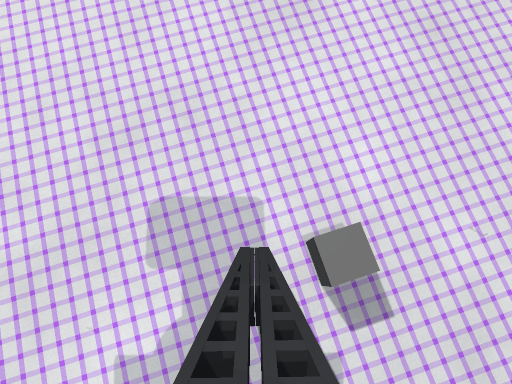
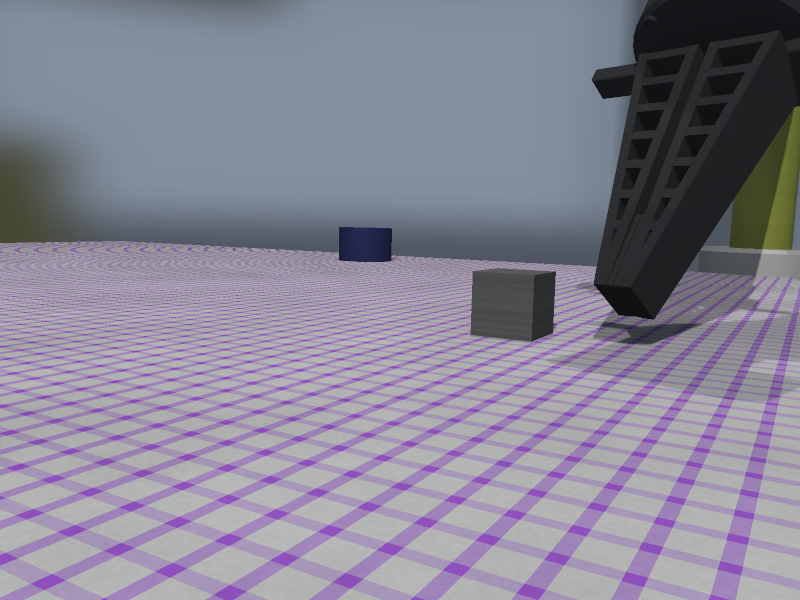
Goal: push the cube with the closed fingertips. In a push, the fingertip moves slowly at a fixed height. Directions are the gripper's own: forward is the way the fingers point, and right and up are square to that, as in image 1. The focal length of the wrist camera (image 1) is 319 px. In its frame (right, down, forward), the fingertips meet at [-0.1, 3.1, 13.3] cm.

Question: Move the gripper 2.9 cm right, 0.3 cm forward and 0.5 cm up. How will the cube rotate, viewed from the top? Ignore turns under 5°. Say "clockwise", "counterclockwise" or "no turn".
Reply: clockwise

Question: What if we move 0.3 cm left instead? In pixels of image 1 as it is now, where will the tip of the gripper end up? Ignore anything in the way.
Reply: [247, 265]

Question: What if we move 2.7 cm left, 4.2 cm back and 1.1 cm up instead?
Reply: [158, 316]

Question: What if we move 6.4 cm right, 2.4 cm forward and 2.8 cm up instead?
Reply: [392, 183]
